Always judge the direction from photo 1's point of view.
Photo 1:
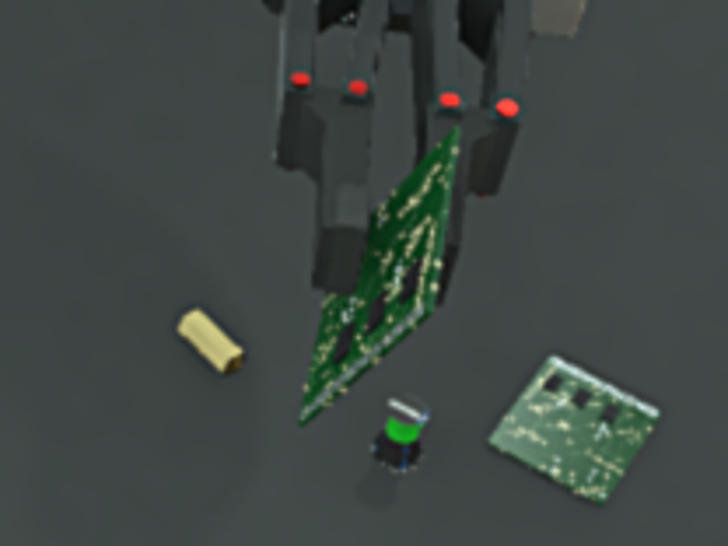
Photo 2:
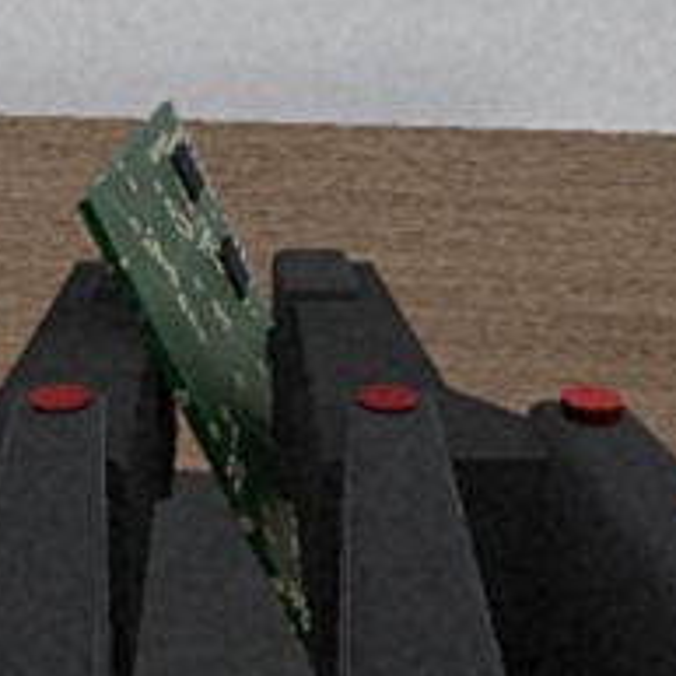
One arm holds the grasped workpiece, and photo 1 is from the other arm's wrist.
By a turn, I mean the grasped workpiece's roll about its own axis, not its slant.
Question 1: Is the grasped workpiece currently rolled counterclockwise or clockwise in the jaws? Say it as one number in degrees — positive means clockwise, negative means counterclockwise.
25.3

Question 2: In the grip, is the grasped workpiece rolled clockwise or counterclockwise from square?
Clockwise
